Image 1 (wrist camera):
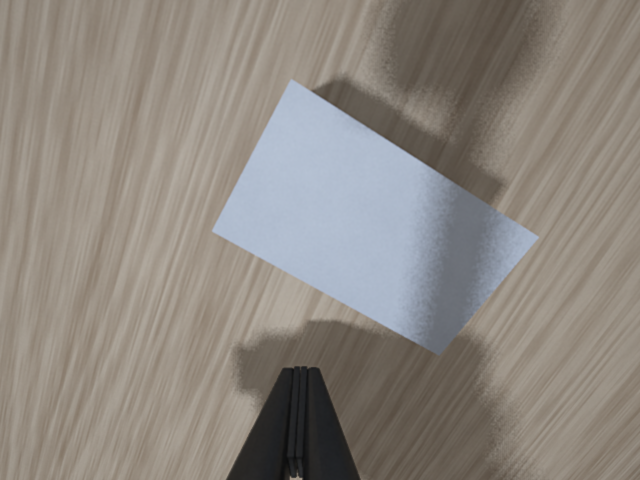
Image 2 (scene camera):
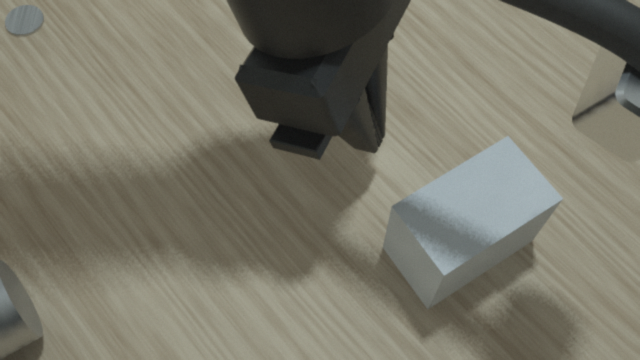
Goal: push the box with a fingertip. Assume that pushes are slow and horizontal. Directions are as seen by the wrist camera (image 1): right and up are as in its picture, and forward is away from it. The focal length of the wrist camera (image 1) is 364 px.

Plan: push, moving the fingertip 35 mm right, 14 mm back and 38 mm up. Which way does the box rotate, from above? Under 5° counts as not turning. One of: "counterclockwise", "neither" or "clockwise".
counterclockwise
